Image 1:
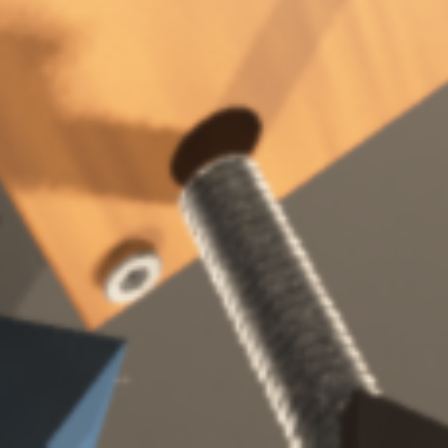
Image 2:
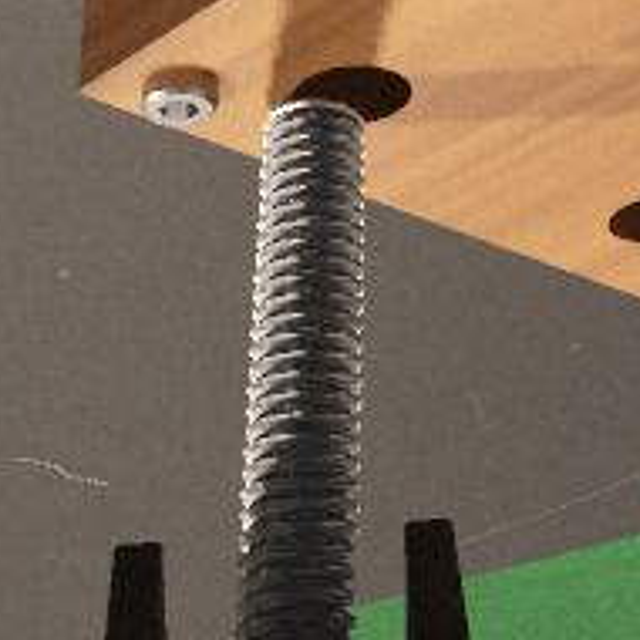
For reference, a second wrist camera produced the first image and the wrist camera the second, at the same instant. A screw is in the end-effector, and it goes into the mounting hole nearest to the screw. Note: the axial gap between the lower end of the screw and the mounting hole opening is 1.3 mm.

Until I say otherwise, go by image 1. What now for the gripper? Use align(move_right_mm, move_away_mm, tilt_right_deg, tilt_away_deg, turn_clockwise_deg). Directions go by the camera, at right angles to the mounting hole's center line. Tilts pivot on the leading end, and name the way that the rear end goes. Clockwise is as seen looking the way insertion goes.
align(1.6, -2.7, 3, -2, 0)
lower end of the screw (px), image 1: (217, 184)
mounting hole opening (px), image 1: (216, 147)
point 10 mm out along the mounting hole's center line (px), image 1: (264, 226)
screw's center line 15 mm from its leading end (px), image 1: (285, 318)
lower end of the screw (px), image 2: (315, 120)
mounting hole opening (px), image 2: (352, 95)
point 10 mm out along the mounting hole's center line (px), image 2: (358, 225)
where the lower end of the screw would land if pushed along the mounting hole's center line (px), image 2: (314, 104)
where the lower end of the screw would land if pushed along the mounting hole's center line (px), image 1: (211, 174)

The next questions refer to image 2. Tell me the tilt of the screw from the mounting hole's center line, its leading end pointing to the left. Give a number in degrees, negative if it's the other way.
-4

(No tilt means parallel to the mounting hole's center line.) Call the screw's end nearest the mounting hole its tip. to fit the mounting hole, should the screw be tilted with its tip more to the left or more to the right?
left

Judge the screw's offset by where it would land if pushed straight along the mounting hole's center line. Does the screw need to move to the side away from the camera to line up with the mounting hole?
No

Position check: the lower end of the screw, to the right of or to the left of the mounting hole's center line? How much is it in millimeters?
3.0 mm left
